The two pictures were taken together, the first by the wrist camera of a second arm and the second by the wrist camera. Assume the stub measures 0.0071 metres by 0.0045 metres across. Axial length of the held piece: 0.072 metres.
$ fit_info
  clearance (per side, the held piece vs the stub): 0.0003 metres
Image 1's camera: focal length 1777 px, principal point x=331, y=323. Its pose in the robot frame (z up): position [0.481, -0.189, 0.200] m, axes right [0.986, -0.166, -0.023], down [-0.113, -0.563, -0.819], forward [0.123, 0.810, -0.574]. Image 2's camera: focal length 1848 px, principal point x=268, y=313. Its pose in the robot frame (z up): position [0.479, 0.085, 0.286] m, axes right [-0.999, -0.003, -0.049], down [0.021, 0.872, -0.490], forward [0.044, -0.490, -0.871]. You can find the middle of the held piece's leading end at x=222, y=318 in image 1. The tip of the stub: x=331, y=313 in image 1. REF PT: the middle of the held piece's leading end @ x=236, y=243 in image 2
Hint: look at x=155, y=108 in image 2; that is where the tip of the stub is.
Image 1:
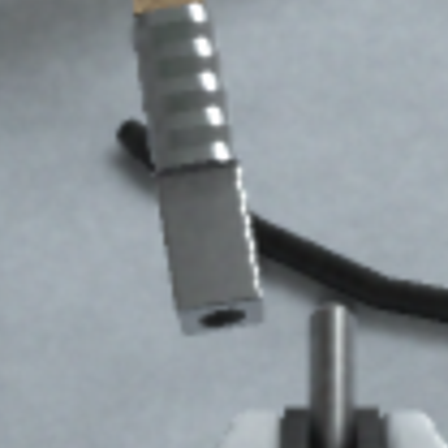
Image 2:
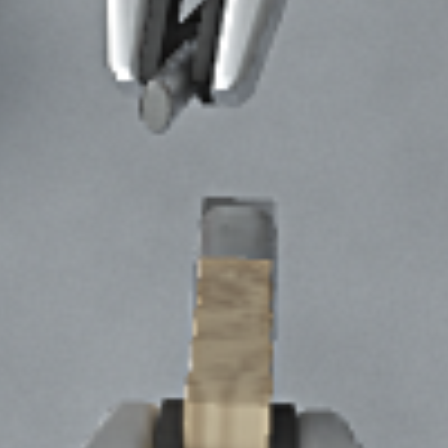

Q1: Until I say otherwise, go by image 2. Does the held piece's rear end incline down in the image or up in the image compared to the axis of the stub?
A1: up
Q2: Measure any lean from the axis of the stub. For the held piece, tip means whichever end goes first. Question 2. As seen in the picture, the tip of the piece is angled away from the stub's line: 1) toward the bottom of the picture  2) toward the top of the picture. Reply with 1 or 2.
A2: 1
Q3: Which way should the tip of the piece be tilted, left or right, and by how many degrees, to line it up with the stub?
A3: Right, 10 degrees
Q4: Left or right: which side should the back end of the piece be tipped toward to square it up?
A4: Left
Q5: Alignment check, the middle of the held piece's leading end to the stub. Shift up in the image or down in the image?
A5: up
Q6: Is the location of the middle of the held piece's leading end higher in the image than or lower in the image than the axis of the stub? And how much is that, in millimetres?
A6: lower, 15.5 mm
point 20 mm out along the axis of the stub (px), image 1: x=331, y=123
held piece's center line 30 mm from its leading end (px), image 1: x=178, y=56
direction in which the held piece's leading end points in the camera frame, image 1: [0.17, 0.96, -0.22]
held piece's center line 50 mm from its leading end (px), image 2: x=229, y=392
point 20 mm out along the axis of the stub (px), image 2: x=114, y=157
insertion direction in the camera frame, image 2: [0.18, -0.38, 0.91]
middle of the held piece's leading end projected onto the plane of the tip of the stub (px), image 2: x=243, y=232
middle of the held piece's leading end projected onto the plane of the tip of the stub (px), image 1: x=221, y=355
